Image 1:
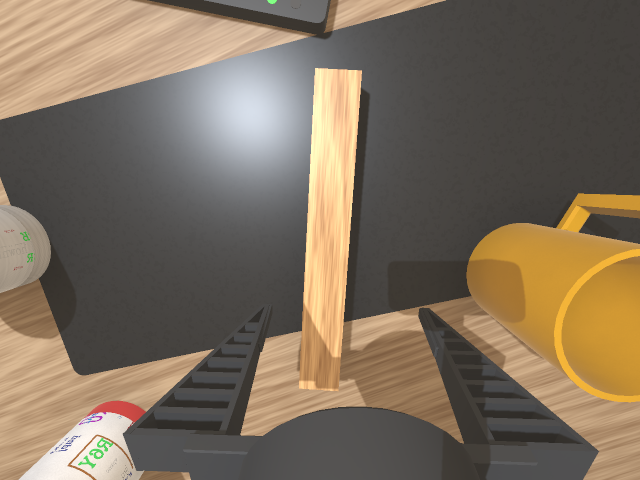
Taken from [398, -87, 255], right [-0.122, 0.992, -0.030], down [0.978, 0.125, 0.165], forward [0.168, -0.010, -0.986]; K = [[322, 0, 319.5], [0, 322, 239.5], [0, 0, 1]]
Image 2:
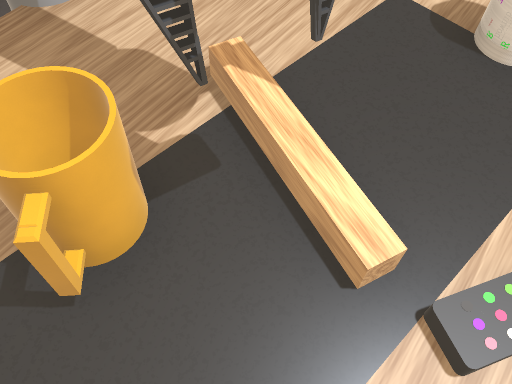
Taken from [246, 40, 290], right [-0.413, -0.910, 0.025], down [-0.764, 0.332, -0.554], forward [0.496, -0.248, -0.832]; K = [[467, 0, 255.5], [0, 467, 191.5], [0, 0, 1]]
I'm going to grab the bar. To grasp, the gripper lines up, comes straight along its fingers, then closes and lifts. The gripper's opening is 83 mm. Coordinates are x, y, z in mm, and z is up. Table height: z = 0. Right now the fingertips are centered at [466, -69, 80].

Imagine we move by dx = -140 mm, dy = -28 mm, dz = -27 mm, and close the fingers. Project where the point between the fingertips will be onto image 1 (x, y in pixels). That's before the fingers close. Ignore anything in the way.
[327, 58]

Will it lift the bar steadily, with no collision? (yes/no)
no
